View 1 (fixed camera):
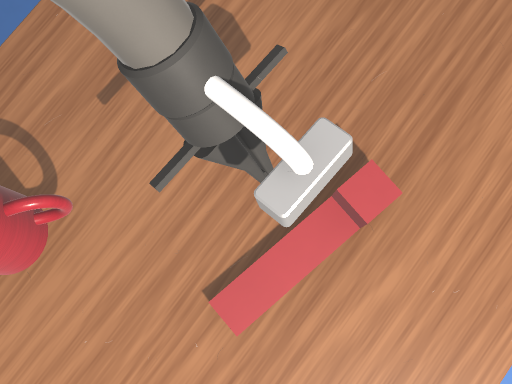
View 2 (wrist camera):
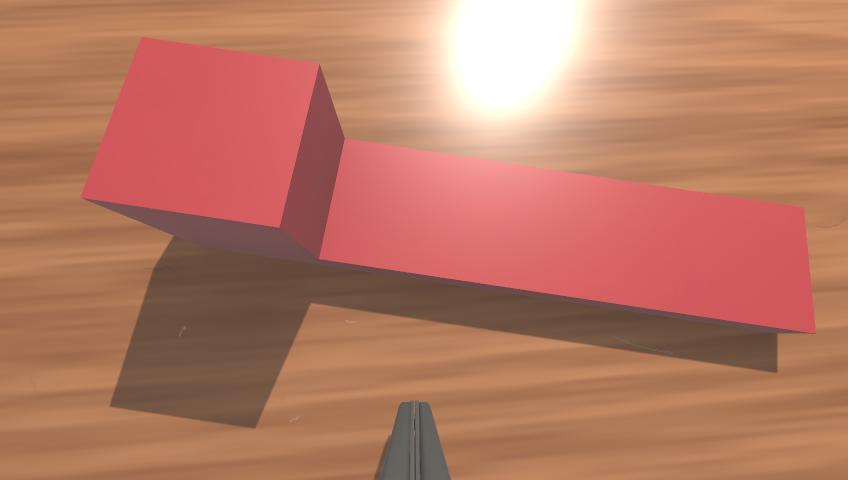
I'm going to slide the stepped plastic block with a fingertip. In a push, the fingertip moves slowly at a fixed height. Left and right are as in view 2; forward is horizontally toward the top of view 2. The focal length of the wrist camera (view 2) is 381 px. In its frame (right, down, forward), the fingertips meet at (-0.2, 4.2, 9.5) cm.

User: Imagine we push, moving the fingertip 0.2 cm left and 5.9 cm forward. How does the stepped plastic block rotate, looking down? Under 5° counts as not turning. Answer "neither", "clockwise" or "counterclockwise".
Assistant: neither

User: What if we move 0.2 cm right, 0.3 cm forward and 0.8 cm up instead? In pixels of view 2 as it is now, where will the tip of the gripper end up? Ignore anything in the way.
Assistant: (421, 401)

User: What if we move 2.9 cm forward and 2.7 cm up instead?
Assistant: (416, 276)
